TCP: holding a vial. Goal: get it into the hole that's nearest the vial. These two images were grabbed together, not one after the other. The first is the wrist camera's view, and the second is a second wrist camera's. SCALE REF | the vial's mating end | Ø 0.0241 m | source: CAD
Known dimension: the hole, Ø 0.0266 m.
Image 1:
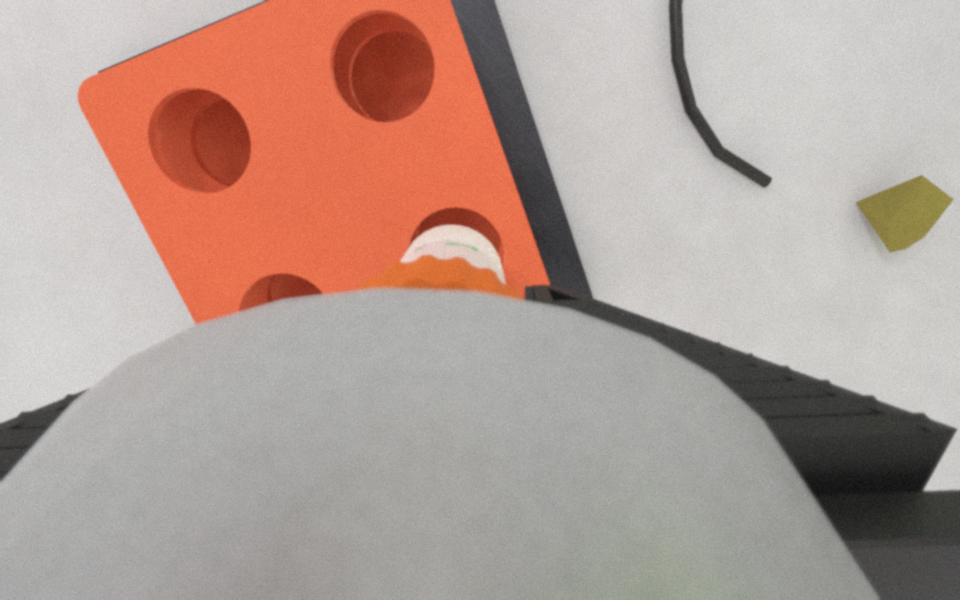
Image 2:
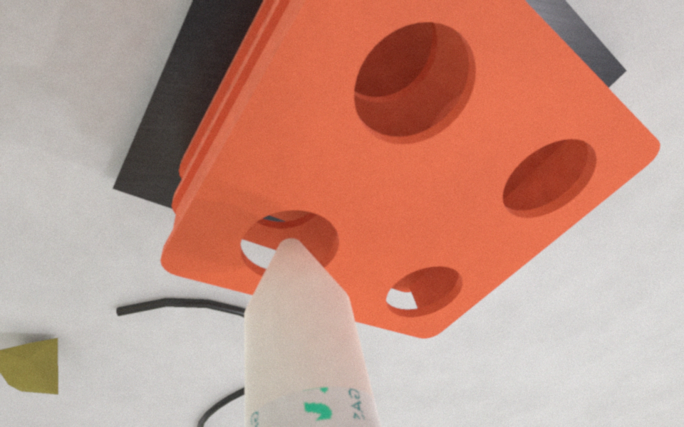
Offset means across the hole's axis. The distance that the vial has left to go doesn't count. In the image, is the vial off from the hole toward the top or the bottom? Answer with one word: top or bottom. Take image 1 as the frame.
bottom
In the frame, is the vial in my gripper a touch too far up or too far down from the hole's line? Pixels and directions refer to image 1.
down
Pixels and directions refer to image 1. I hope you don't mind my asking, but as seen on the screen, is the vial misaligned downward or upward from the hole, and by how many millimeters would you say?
Downward, 1 mm
